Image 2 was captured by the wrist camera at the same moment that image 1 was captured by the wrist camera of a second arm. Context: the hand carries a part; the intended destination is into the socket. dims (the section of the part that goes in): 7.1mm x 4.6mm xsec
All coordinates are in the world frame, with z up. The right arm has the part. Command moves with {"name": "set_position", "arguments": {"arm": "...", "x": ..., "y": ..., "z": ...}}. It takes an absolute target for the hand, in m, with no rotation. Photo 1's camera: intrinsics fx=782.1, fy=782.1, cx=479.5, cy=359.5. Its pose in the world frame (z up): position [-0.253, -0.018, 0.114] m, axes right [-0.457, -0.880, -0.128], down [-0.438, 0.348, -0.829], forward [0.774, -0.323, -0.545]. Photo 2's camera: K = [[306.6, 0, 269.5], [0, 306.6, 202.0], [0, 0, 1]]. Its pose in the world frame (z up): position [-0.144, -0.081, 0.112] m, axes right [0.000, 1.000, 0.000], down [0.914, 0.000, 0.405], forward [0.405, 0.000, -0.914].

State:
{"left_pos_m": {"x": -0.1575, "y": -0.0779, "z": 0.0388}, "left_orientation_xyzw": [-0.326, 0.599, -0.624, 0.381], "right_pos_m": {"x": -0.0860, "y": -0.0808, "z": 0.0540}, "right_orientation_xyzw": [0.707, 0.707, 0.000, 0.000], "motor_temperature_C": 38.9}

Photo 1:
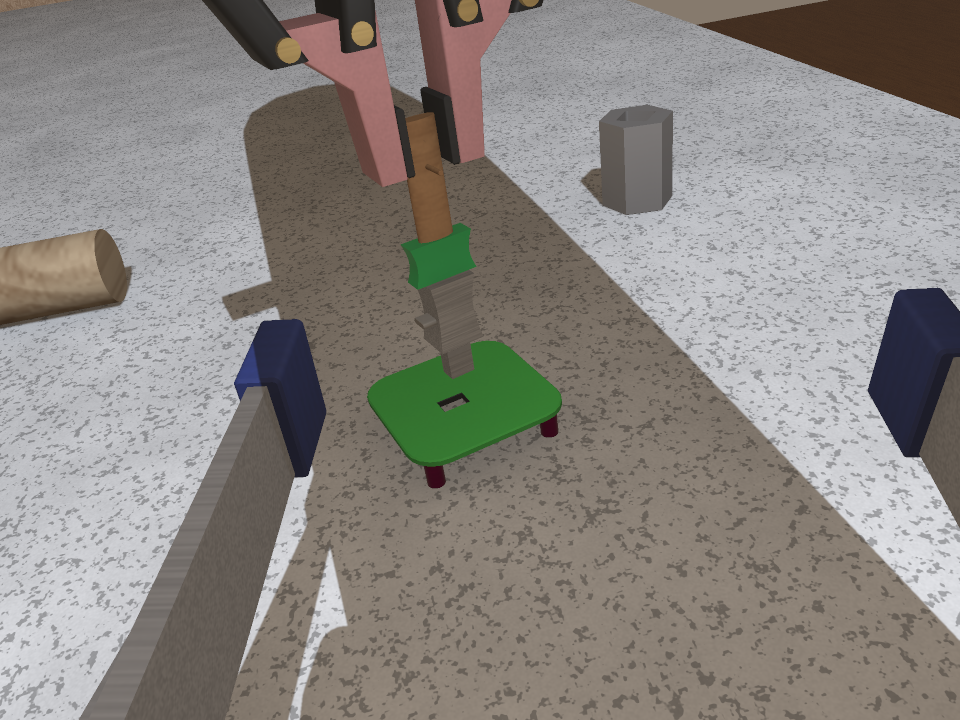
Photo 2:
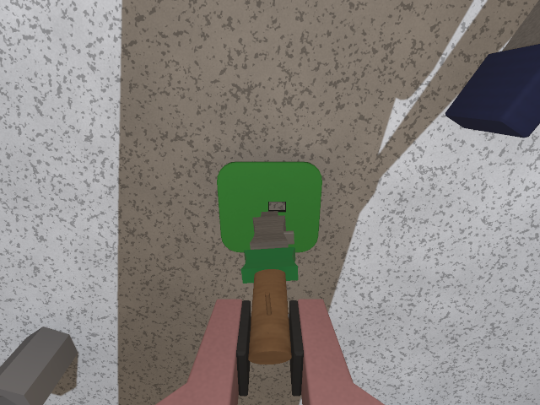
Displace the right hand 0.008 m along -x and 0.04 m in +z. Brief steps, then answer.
Now at {"x": -0.0860, "y": -0.0808, "z": 0.0540}
Move by {"x": -0.0080, "y": 0.0000, "z": 0.0400}
x: -0.0860 - 0.0080 = -0.0940
y: -0.0808 + 0.0000 = -0.0808
z: 0.0540 + 0.0400 = 0.0940
Answer: {"name": "set_position", "arguments": {"arm": "right", "x": -0.0940, "y": -0.0808, "z": 0.0940}}

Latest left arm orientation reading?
[-0.326, 0.599, -0.624, 0.381]
